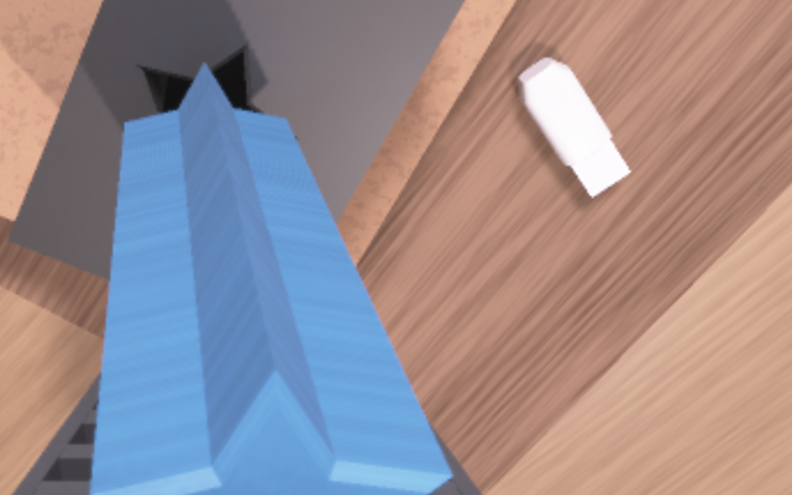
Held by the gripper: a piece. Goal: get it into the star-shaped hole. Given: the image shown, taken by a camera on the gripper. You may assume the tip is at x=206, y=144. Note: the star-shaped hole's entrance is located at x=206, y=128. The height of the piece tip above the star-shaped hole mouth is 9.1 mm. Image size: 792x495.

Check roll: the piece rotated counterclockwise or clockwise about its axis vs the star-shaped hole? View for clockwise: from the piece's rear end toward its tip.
Counterclockwise
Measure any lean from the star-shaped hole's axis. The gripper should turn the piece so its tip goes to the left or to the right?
So the tip goes to the right.
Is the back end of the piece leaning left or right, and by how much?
Right, 4°
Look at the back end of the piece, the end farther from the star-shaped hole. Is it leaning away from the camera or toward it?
Toward it
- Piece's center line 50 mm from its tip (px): x=222, y=239
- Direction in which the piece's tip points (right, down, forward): [-0.08, -0.43, 0.90]
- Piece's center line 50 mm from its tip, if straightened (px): x=200, y=263
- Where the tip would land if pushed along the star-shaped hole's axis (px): x=206, y=127
